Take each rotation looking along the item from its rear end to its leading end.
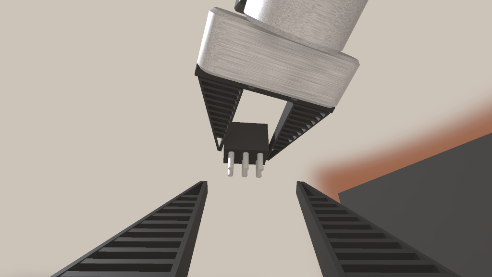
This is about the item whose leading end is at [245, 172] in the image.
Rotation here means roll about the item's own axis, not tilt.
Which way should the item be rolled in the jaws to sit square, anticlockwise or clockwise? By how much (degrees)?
anticlockwise, 16 degrees

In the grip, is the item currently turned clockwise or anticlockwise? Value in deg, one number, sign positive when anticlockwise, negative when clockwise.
-16
